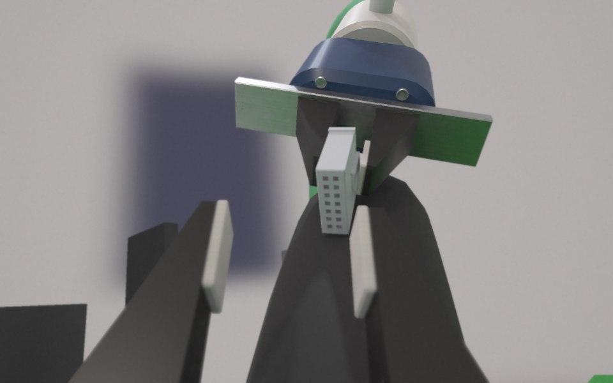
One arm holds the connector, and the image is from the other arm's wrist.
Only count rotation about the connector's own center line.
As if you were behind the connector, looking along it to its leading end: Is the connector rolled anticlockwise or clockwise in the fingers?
Clockwise
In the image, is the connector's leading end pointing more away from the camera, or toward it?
Toward
